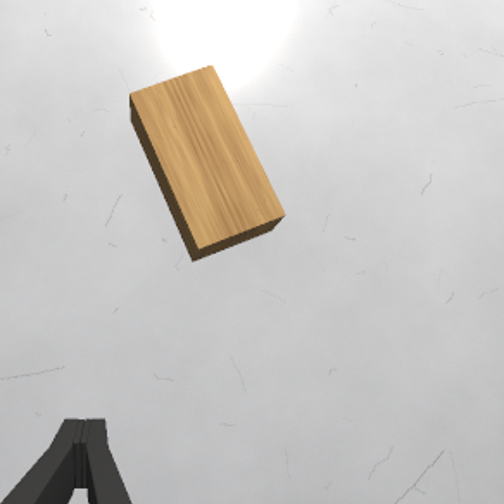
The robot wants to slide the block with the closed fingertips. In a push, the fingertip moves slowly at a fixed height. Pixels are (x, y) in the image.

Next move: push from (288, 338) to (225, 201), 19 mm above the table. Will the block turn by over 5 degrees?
No.
